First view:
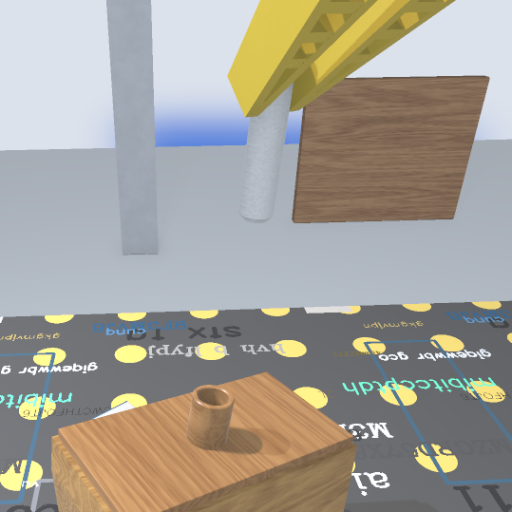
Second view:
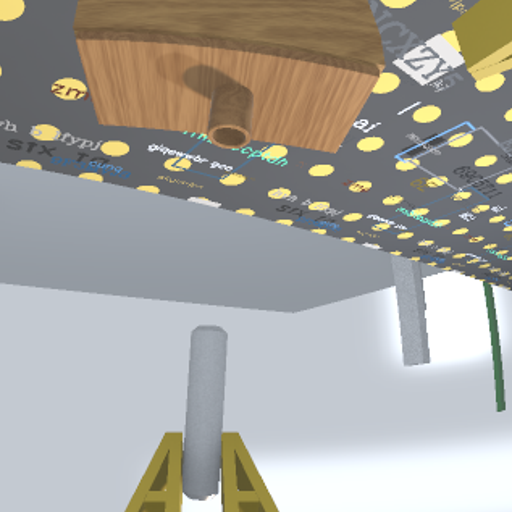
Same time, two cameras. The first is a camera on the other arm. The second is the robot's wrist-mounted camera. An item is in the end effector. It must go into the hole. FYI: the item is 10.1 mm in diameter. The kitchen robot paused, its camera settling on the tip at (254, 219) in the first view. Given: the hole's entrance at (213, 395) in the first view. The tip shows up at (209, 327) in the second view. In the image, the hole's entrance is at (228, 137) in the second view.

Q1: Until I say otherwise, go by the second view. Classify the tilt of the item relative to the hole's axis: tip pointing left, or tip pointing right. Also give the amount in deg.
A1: left, 3°
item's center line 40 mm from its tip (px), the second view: (201, 471)
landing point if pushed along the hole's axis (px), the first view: (221, 403)
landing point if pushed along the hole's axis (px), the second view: (231, 129)
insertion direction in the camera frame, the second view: [0.11, -0.96, 0.24]
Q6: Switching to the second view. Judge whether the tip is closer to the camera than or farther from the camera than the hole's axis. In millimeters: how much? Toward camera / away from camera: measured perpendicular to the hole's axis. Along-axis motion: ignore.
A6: closer, 5 mm
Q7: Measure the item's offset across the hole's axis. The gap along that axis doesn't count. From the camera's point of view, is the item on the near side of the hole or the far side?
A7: The near side.
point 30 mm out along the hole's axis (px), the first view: (226, 318)
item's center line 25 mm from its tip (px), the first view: (267, 129)
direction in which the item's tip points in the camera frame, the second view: [0.06, -0.97, 0.24]
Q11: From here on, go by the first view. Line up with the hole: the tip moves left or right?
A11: left
